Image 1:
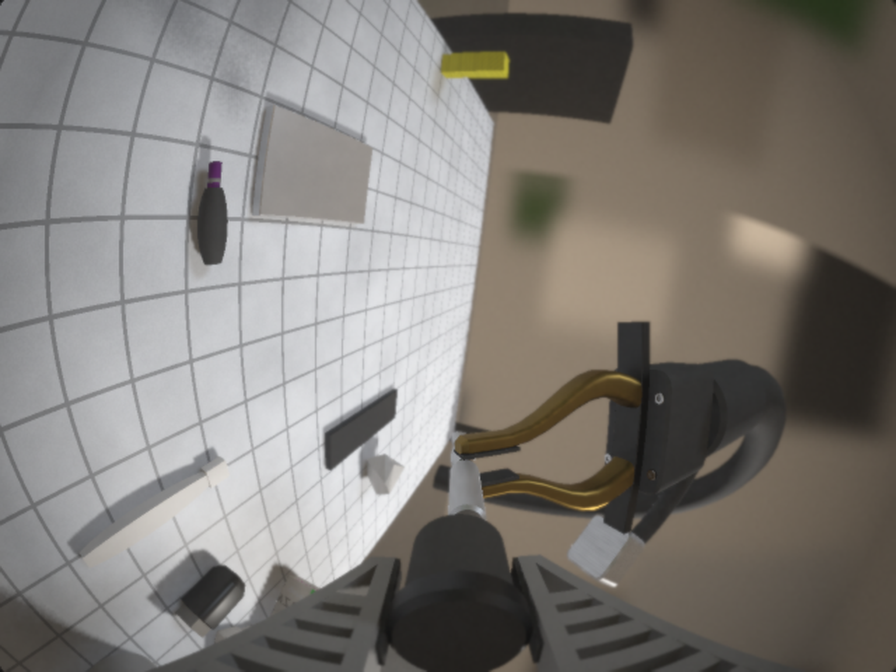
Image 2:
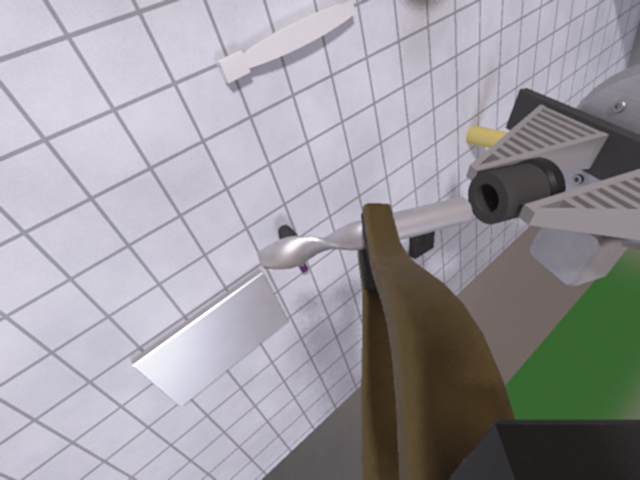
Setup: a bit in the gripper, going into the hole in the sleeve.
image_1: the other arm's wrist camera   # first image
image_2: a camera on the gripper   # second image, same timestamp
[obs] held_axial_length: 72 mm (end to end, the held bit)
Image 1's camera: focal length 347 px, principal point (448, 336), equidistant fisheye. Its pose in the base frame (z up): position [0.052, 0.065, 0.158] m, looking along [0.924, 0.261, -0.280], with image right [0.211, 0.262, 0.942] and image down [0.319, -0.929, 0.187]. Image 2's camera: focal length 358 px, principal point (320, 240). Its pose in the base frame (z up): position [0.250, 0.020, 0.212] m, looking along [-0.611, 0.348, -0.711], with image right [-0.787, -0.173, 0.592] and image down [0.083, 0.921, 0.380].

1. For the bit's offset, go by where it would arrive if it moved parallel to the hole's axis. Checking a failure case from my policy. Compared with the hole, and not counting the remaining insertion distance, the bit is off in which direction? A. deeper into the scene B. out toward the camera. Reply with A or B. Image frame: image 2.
B

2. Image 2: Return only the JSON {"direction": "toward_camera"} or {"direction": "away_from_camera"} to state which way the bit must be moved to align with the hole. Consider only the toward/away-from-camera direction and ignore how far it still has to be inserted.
{"direction": "away_from_camera"}

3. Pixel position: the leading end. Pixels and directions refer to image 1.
(467, 522)

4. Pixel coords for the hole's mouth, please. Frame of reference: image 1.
(458, 551)

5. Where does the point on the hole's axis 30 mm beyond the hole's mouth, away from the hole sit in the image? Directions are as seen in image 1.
(458, 491)

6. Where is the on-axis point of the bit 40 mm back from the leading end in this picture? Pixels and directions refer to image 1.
(464, 463)

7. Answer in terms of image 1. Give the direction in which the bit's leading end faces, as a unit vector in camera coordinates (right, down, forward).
[-0.02, 0.00, -1.00]

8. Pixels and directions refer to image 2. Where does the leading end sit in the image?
(464, 209)

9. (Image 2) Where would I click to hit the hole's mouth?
(486, 198)

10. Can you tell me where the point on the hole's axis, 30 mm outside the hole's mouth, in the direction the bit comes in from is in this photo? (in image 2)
(415, 216)

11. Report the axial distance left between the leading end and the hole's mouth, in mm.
11.3 mm

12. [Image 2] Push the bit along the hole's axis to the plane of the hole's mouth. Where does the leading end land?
(490, 203)

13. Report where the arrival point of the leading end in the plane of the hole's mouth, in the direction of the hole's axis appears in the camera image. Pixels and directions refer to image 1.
(468, 549)
